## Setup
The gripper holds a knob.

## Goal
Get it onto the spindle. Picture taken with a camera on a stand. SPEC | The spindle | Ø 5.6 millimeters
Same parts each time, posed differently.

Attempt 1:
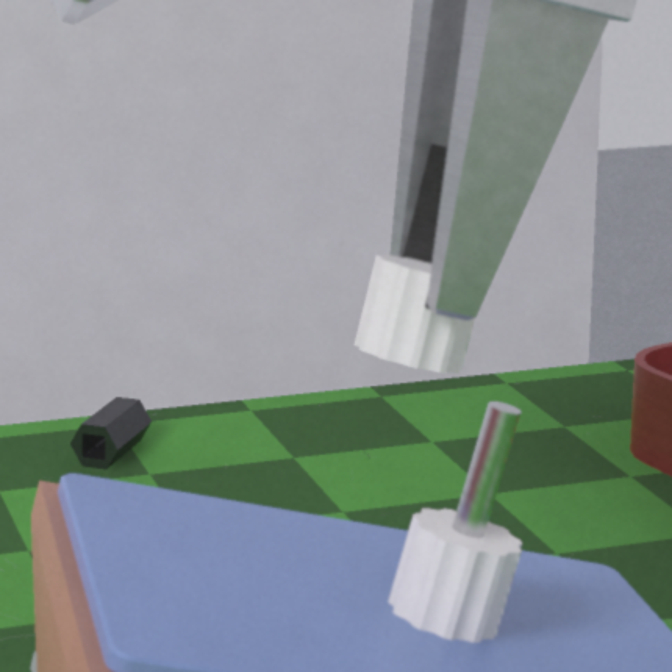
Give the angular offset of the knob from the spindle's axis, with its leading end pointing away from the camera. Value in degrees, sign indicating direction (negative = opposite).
-5.3
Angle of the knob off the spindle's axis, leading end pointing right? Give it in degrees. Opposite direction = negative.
+1.8
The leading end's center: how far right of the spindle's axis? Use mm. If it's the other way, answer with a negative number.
-18.0
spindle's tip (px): x=504, y=407
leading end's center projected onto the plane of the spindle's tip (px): x=406, y=364
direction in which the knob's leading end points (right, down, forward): [-0.23, 0.96, 0.13]
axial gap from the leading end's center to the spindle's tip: 1.1 mm

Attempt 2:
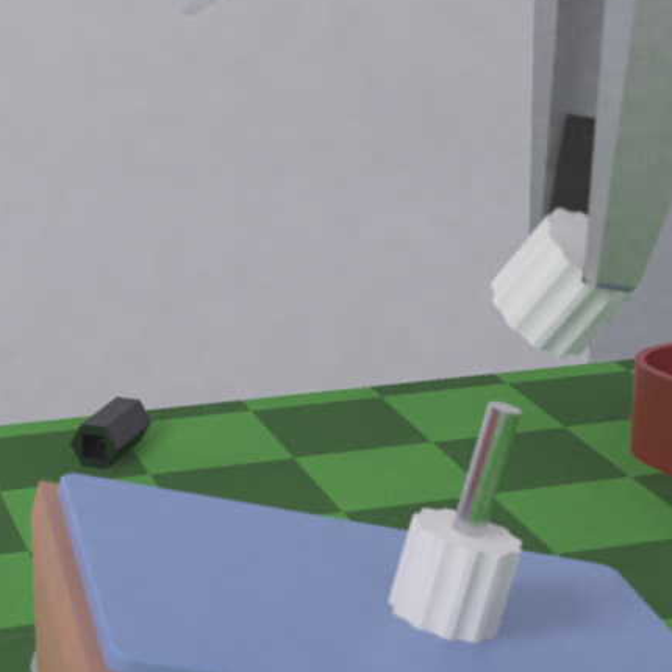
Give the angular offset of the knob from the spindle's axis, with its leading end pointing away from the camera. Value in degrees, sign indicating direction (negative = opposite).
+19.0
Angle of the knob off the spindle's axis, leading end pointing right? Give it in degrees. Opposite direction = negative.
-21.1
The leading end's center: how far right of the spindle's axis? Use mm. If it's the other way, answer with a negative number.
+0.9
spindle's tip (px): x=504, y=407
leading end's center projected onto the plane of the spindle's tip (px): x=512, y=399
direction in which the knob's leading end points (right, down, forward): [-0.50, 0.67, 0.54]
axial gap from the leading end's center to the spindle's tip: 15.3 mm

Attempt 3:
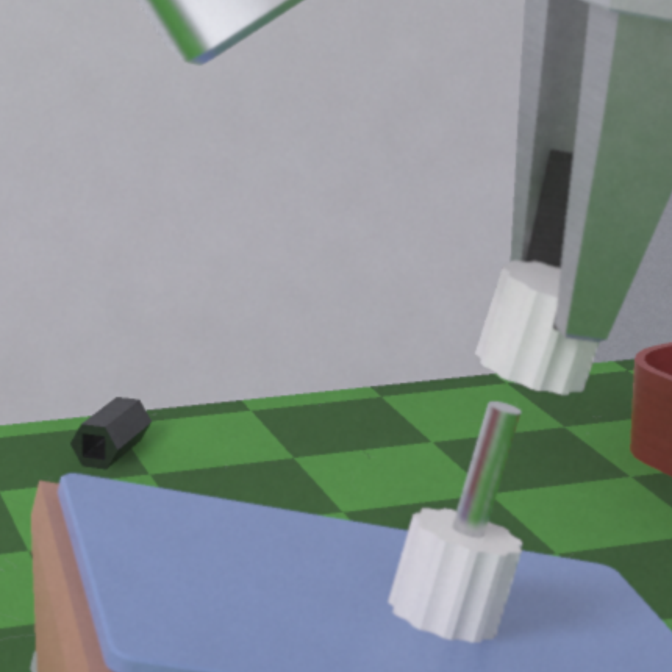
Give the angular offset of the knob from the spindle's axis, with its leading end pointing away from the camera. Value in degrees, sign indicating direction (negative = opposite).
+5.2
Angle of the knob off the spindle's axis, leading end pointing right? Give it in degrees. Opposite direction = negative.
-1.7
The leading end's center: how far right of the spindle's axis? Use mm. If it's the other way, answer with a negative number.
+2.2
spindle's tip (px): x=504, y=407
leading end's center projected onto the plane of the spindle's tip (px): x=520, y=402
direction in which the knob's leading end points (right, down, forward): [-0.26, 0.91, 0.31]
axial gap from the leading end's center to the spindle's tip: 5.9 mm

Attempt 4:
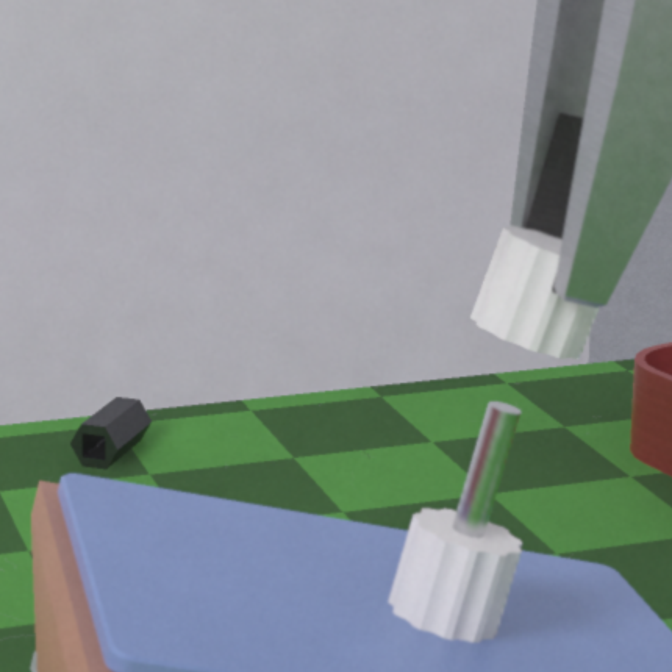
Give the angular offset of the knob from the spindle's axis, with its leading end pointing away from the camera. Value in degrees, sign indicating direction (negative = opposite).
-1.2
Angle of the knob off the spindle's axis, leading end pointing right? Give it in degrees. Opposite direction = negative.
-3.8
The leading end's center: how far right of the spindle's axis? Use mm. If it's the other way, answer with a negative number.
-0.1
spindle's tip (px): x=504, y=407
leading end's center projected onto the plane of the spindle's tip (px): x=504, y=407
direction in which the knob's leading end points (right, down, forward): [-0.31, 0.93, 0.21]
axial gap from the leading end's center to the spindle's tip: 12.6 mm

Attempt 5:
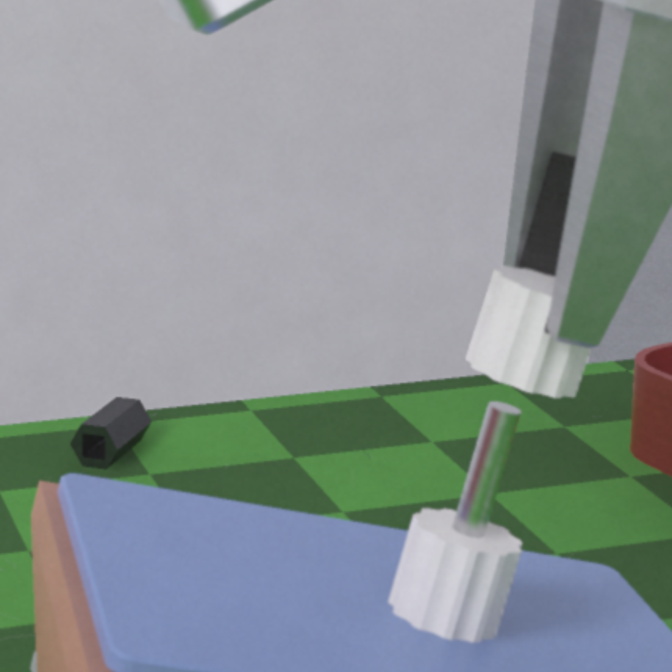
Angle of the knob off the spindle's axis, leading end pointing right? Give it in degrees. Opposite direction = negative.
-1.6
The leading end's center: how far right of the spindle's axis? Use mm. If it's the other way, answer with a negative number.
+1.0
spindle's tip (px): x=504, y=407
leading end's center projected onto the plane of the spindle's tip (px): x=511, y=408
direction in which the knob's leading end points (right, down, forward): [-0.28, 0.93, 0.22]
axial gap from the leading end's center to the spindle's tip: 5.9 mm

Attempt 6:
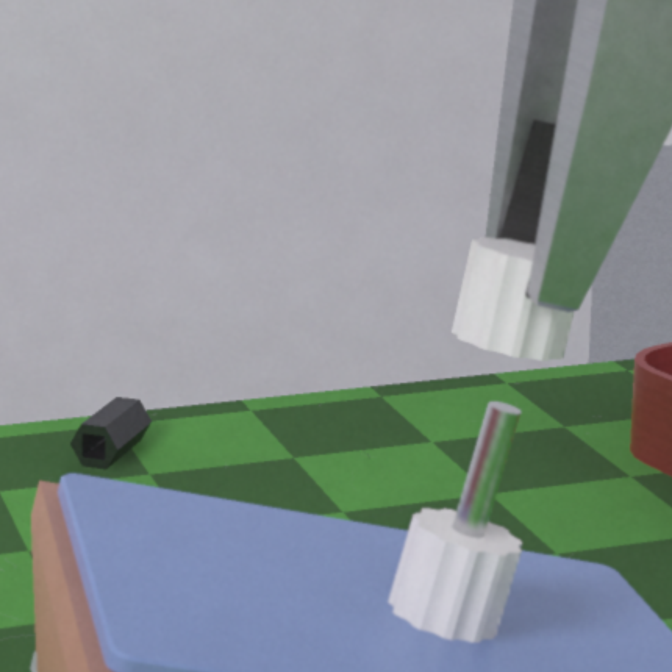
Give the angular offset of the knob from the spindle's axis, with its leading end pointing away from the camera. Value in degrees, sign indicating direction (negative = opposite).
-1.1
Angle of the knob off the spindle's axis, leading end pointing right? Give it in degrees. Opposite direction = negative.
+3.5
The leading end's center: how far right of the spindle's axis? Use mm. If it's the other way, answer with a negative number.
-2.5
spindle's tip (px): x=504, y=407
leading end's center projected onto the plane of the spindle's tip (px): x=491, y=398
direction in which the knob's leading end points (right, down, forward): [-0.19, 0.96, 0.20]
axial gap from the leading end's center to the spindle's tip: 9.9 mm
